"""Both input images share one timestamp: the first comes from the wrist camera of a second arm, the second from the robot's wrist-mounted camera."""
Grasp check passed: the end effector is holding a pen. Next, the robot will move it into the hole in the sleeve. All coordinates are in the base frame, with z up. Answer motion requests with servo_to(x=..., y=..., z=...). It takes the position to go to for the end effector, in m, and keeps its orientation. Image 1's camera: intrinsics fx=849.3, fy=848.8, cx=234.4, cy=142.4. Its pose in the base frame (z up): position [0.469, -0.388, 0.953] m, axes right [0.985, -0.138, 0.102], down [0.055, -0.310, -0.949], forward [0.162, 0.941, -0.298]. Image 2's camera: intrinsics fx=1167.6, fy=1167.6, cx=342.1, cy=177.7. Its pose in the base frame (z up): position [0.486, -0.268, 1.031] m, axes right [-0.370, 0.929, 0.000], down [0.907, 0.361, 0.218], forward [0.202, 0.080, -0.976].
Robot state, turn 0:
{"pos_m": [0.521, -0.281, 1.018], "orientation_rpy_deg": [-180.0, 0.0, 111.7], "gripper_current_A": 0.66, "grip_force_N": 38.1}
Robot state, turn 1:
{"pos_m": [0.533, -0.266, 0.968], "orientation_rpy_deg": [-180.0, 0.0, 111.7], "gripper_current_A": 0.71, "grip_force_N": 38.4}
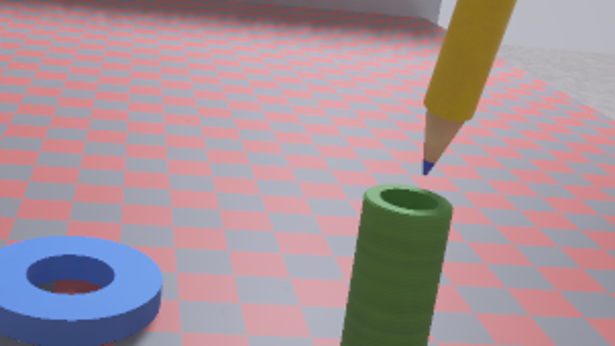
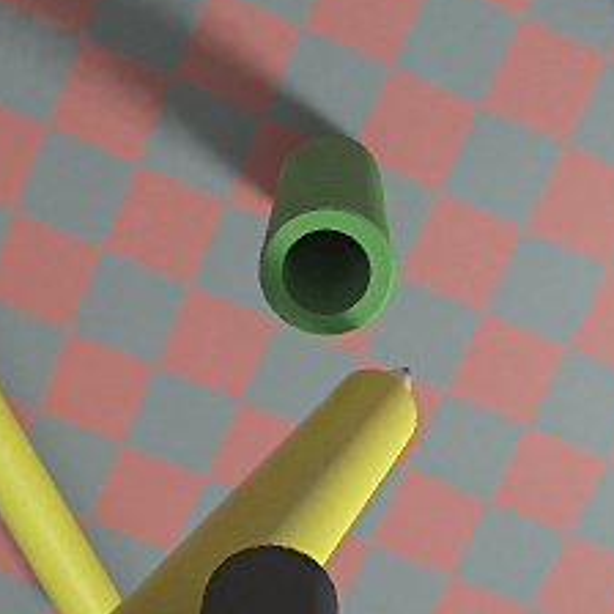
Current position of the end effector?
[0.533, -0.266, 0.968]
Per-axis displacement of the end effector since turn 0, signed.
[0.012, 0.015, -0.050]
